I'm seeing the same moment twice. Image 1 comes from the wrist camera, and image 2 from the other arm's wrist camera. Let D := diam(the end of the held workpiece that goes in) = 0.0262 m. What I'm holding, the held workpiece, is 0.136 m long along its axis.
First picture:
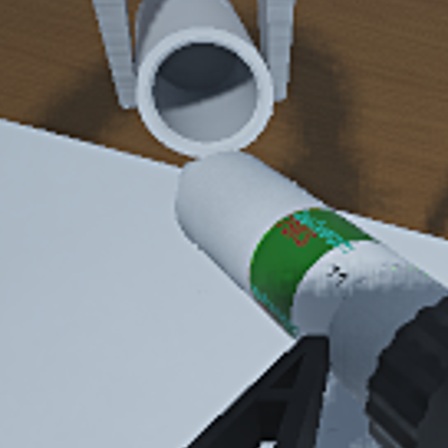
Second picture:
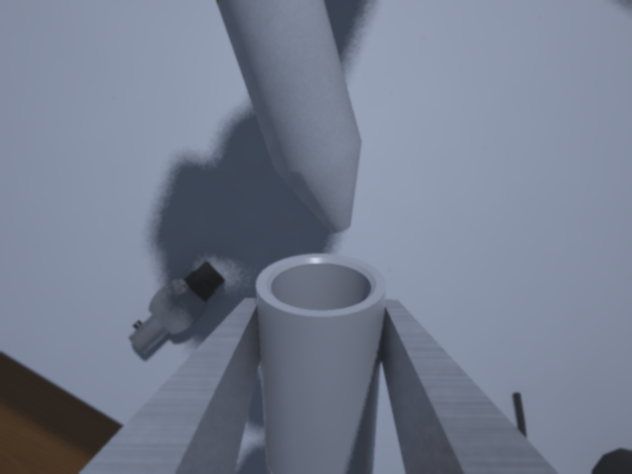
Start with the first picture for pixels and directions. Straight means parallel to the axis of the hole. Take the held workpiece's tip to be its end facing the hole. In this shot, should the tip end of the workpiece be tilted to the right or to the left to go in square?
It should be tilted to the right.
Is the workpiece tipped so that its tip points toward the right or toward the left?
Its tip points toward the left.
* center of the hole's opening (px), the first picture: (206, 94)
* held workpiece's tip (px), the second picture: (340, 228)
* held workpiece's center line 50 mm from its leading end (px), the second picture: (288, 61)
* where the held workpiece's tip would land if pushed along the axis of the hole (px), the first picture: (191, 164)
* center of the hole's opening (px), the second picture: (321, 280)
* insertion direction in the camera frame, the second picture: [0.00, 0.92, 0.38]
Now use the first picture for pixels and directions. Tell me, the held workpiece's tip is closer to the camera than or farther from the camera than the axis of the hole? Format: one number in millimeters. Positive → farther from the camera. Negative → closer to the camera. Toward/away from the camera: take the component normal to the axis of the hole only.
+18.5
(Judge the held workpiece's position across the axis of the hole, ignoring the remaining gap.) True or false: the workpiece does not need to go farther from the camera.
True
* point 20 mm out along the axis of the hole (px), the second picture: (321, 212)
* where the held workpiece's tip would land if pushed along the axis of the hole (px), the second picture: (339, 251)
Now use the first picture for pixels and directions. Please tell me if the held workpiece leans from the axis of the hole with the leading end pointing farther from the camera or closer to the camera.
closer
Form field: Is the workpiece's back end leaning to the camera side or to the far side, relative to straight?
The back end leans 3° to the far side.
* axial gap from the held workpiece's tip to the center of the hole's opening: 8.0 mm
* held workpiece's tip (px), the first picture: (192, 173)
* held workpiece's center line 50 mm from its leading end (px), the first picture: (271, 237)
